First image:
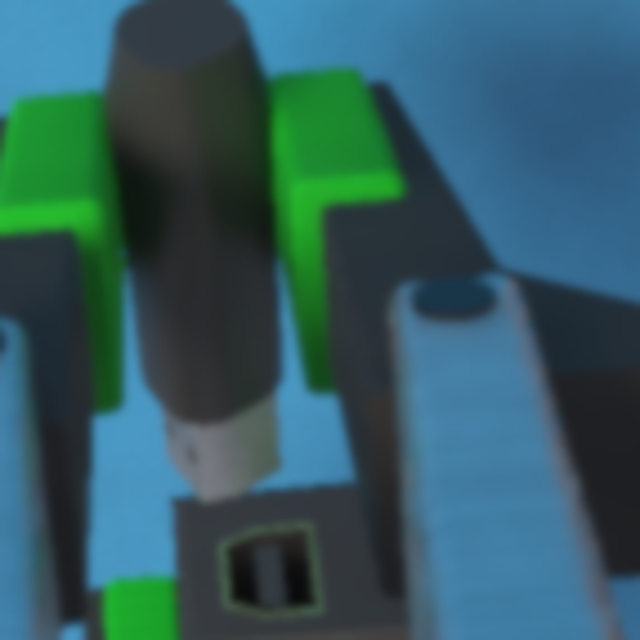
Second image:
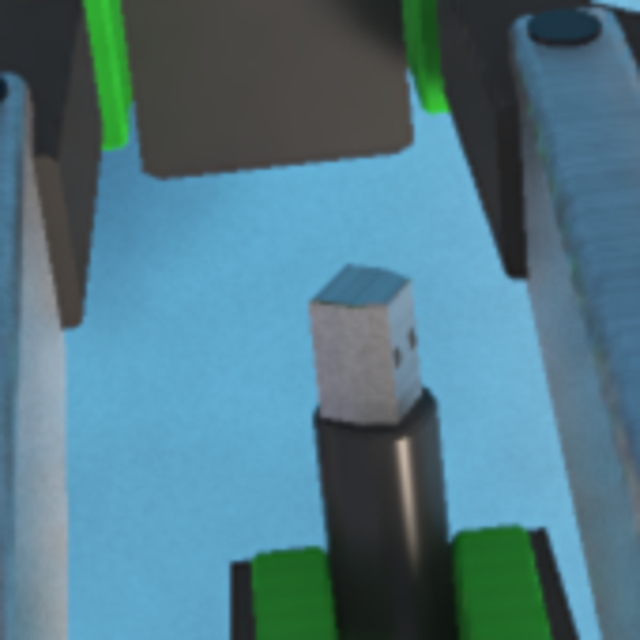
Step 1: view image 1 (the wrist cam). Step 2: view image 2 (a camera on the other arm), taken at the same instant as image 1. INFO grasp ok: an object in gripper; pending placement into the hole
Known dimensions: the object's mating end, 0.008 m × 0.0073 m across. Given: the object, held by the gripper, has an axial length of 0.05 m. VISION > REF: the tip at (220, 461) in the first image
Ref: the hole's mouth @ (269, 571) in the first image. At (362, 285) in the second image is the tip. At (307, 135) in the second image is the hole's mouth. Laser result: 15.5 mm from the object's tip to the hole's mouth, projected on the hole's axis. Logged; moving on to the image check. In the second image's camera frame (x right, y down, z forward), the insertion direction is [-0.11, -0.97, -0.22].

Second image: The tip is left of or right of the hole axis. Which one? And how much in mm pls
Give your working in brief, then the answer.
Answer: Tip at (362, 285), hole at (307, 135)
Gap along the axis ≈ 15.5 mm
Pushed straight in, it lands at (346, 126)
Its miss has a component of 39.8 px right
Scale that way ≈ 11.24 px/mm
Offset = 39.8 / 11.24 = 3.5 mm
Final answer: 3.5 mm right
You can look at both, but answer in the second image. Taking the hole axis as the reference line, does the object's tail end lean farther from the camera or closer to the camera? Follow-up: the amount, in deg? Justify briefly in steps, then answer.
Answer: Tip at (362, 285)
30 mm back along its center line: (391, 573)
If it were straight, that would be at (391, 573)
The difference has a component of 0.0 px farther from the camera
At about 6.49 px/mm, that's 0.0 / 6.49 = 0.0 mm
Its tail end leans asin(0.0 / 30) = 0° that way
Final answer: 0°
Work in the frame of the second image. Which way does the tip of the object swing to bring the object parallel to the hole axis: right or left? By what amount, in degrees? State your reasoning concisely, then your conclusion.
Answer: Tip at (362, 285)
30 mm back along its center line: (391, 573)
If it were straight, that would be at (391, 573)
The difference has a component of 0.0 px left
At about 10.47 px/mm, that's 0.0 / 10.47 = 0.0 mm
Its tail end leans asin(0.0 / 30) = 0° that way
Final answer: 0°
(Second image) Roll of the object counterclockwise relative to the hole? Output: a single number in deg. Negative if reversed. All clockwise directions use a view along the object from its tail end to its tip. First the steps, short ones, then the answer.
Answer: Across its tip, its midline runs from (326, 280) to (399, 290)
Matched to the hole, that would run from (322, 289) to (402, 281)
So it's rolled about 30° counterclockwise
Final answer: 30
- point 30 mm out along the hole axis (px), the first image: (256, 362)
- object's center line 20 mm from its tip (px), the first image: (206, 309)
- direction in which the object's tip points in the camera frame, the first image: [0.08, 0.72, 0.69]
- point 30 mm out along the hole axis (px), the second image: (339, 439)
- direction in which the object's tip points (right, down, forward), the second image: [-0.11, -0.97, -0.22]
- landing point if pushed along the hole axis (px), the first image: (229, 562)
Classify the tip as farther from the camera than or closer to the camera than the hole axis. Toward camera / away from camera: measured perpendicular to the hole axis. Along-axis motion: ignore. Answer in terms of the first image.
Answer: farther
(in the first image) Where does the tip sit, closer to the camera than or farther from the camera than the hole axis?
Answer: farther
